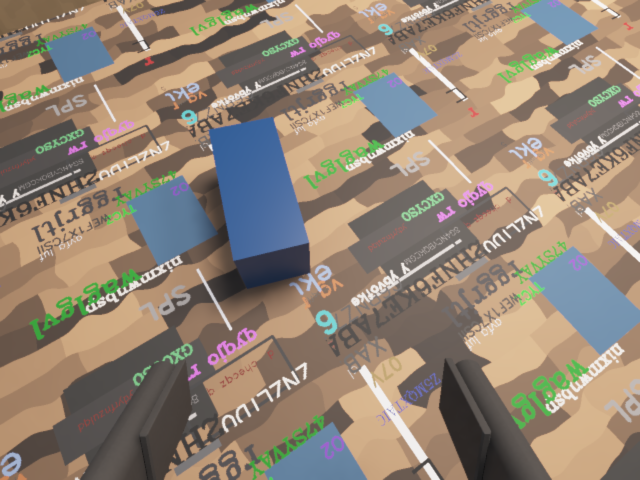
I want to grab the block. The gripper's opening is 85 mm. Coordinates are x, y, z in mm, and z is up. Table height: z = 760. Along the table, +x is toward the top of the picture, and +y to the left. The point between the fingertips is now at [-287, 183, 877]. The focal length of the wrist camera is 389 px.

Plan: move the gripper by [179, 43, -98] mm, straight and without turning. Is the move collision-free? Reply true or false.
true

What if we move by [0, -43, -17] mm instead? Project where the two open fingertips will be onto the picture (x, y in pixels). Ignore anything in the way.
[316, 389] and [540, 388]
